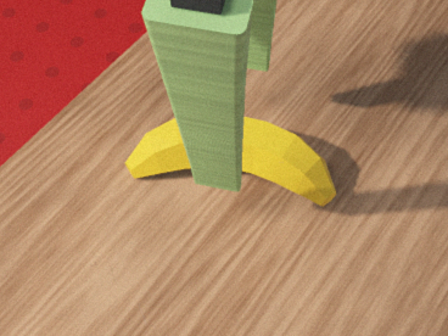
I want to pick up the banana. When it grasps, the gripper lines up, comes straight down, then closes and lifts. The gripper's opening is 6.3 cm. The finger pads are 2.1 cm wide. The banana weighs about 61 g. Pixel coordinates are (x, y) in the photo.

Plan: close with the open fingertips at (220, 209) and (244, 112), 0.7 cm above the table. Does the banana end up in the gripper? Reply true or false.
true
